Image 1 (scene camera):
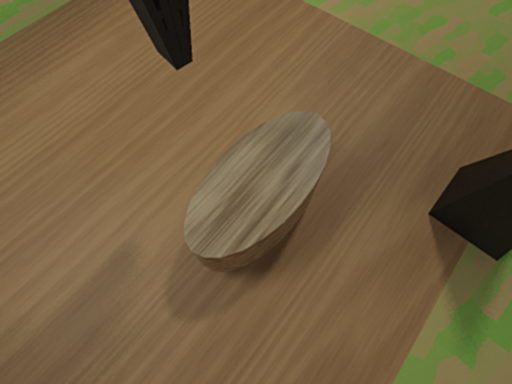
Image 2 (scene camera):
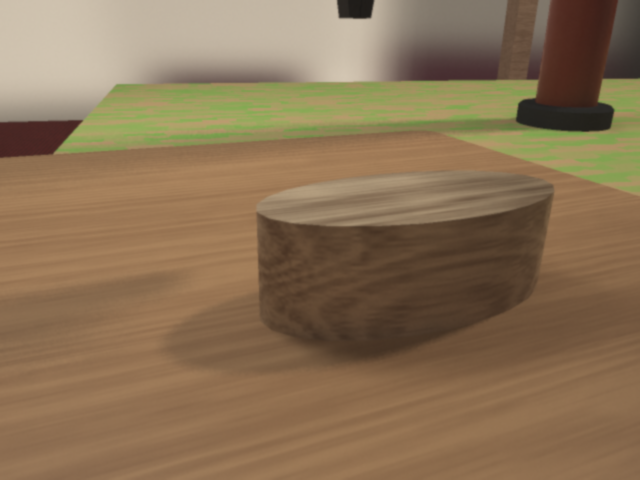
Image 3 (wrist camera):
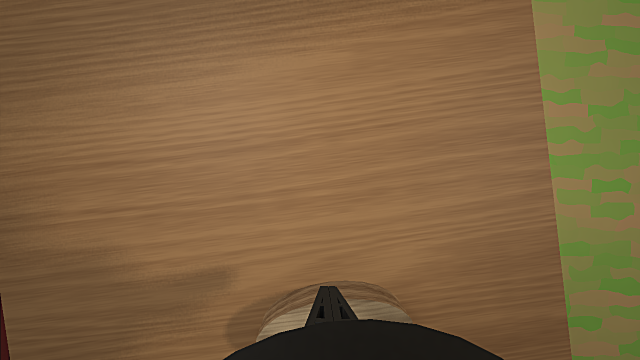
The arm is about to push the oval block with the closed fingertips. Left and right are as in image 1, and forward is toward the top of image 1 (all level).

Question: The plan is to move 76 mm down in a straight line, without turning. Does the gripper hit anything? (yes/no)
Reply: no
